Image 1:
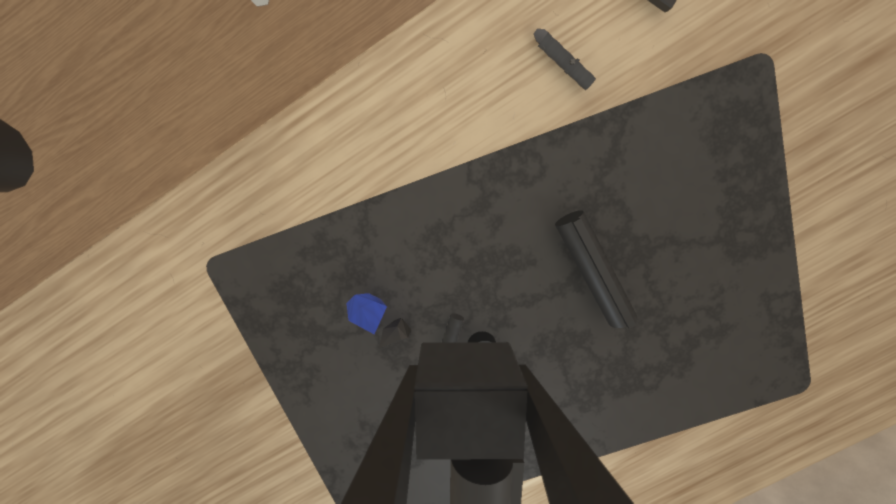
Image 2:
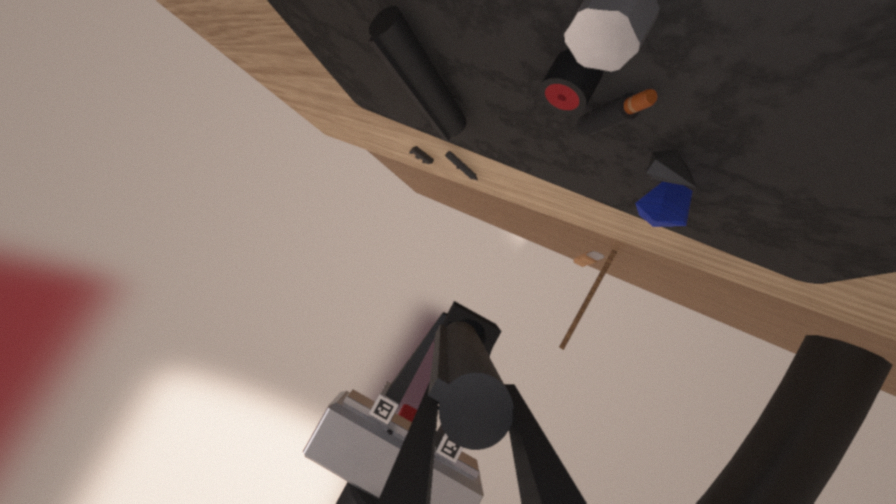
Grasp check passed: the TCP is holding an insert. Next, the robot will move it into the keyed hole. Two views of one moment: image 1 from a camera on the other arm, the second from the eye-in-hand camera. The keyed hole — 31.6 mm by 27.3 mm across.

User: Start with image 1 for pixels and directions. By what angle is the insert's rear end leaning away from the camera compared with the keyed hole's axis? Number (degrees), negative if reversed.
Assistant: +2

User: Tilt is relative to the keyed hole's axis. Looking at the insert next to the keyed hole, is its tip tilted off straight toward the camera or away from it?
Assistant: Its tip is tilted off toward the camera.

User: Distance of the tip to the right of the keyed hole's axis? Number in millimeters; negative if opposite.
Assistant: +6.4

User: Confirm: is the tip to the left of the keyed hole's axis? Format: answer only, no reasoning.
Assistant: No

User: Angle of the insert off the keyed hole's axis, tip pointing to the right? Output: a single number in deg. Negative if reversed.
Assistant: +1

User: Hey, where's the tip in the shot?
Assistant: (481, 455)

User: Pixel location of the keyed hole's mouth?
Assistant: (467, 427)

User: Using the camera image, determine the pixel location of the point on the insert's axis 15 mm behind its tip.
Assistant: (480, 483)

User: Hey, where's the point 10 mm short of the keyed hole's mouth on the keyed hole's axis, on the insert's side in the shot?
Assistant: (467, 447)

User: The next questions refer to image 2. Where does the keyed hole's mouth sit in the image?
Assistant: (467, 337)

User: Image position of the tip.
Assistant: (459, 340)

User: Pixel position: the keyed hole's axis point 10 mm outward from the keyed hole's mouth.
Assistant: (468, 340)

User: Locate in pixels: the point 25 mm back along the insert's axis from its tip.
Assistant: (461, 348)

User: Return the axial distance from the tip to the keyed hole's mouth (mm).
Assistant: 11.7

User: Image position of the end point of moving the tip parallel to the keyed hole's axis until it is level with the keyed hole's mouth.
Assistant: (459, 336)

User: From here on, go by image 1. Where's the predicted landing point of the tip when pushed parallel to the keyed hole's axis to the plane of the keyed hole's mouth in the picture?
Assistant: (482, 432)
